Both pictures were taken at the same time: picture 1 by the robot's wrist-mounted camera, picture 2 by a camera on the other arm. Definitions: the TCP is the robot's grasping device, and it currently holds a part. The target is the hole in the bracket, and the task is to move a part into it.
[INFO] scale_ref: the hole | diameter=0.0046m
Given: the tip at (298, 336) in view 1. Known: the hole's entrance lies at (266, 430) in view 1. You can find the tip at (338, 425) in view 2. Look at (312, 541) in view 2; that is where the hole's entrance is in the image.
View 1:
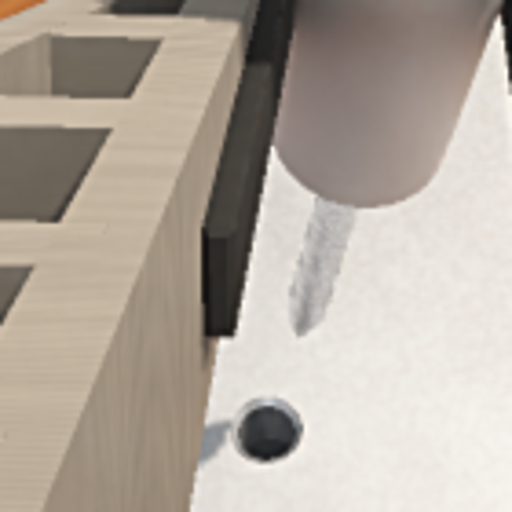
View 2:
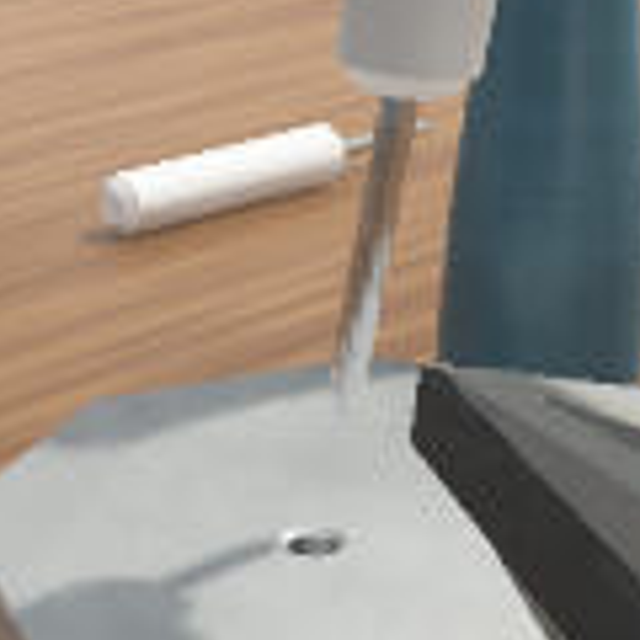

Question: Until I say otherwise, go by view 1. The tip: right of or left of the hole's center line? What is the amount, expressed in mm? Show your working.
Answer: Tip at (298, 336), hole at (266, 430)
Gap along the axis ≈ 9.2 mm
Pushed straight in, it lands at (301, 386)
Its miss has a component of 38.5 px right
Scale that way ≈ 12.51 px/mm
Offset = 38.5 / 12.51 = 3.1 mm
Answer: right, 3.1 mm
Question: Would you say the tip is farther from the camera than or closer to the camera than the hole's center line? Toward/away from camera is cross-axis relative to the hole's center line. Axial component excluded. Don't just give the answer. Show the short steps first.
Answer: View 1: tip at (298, 336), hole at (266, 430)
View 2: tip at (338, 425), hole at (312, 541)
Let g be the gap along the axis, d the offset away from view 1's camera, and s the offset to the right in view 1
s ≈ 3.1 mm
In view 1 it looks 6.8 mm out along the axis: 0.4 g + 0.92 d - 0.02 s = 6.8
In view 2 it looks 10.1 mm out along the axis: 0.9 g + 0.42 d + 0.11 s = 10.1
Solving: g = 9.2 mm, d = 3.4 mm
Answer: farther
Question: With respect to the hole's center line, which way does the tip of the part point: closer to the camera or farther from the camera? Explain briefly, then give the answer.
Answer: Tip at (298, 336)
30 mm back along its center line: (356, 137)
If it were straight, that would be at (286, 127)
The difference has a component of 13.2 px closer to the camera
At about 13.33 px/mm, that's 13.2 / 13.33 = 1.0 mm
Its tail end leans asin(1.0 / 30) = 2° that way, so its tip points farther from the camera
Answer: farther
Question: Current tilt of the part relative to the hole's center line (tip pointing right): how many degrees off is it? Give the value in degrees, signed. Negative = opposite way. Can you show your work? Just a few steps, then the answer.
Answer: Tip at (298, 336)
30 mm back along its center line: (356, 137)
If it were straight, that would be at (286, 127)
The difference has a component of 69.5 px right
At about 15.71 px/mm, that's 69.5 / 15.71 = 4.4 mm
Its tail end leans asin(4.4 / 30) = 8° that way, so its tip points left
Answer: -8
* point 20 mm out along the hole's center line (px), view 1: (255, 316)
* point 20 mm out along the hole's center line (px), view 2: (315, 321)
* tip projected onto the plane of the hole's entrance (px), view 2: (336, 521)
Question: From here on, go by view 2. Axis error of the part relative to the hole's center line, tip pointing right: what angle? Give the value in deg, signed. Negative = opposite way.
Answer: -9
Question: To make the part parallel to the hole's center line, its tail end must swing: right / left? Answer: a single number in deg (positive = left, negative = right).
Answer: 9
